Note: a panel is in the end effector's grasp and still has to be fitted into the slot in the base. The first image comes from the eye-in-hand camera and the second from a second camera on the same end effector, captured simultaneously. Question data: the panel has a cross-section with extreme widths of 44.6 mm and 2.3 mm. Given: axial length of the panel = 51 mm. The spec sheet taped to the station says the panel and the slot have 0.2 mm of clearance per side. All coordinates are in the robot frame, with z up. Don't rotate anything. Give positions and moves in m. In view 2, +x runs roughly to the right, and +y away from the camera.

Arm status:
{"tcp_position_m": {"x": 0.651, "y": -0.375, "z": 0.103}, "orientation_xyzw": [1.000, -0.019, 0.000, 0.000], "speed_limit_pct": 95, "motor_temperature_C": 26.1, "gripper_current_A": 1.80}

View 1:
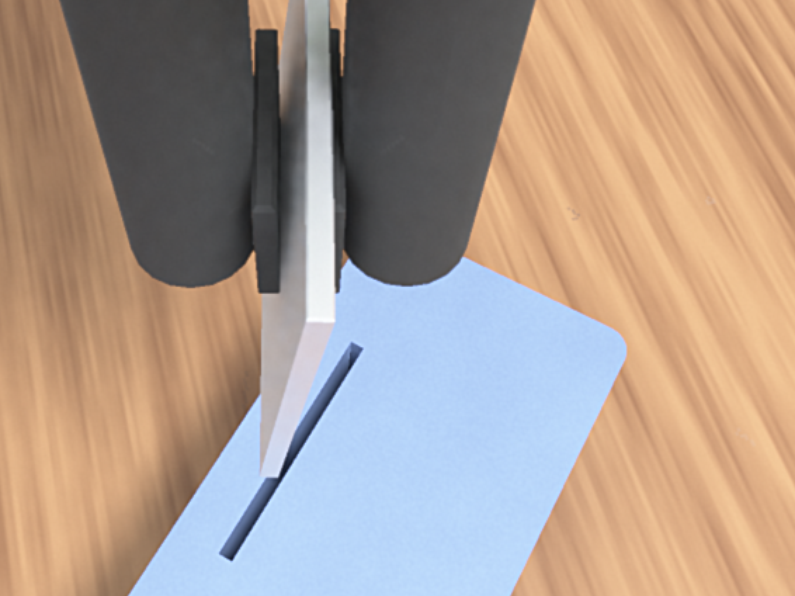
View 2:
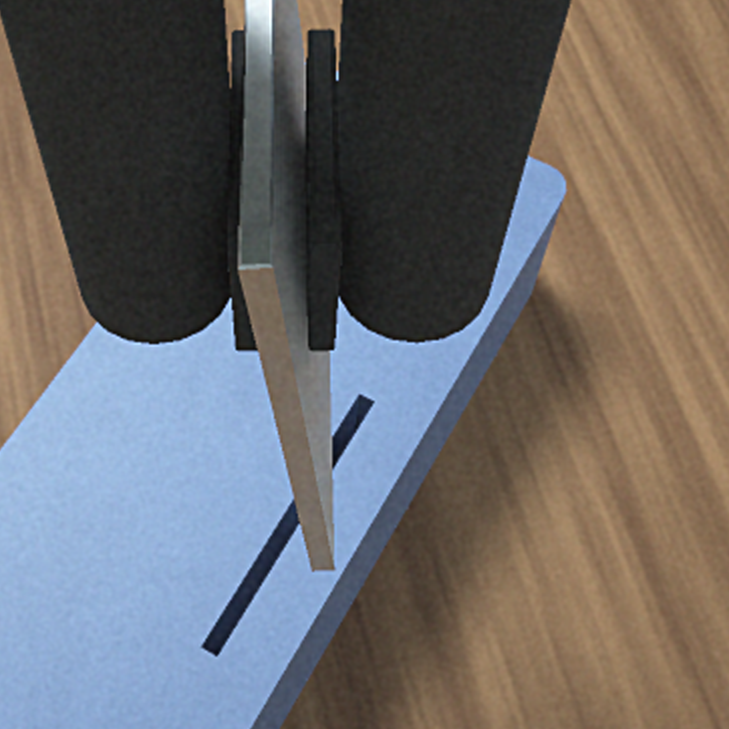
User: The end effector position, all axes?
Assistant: {"x": 0.651, "y": -0.375, "z": 0.103}
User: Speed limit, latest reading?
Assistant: 95%
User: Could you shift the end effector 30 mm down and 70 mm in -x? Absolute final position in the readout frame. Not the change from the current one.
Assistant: {"x": 0.581, "y": -0.375, "z": 0.073}
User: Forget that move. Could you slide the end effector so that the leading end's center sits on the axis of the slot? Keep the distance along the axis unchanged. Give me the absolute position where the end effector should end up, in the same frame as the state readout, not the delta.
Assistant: {"x": 0.648, "y": -0.373, "z": 0.103}
